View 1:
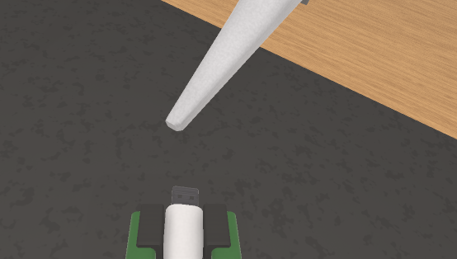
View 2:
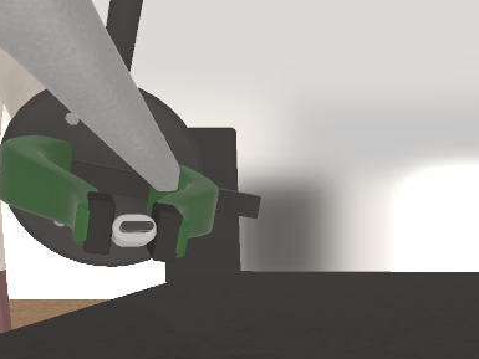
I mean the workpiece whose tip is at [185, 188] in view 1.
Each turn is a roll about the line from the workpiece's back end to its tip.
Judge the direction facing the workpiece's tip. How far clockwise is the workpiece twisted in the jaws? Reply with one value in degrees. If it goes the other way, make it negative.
-9
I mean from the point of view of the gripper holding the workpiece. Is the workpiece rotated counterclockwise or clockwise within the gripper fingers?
clockwise
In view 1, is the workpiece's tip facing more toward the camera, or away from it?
away
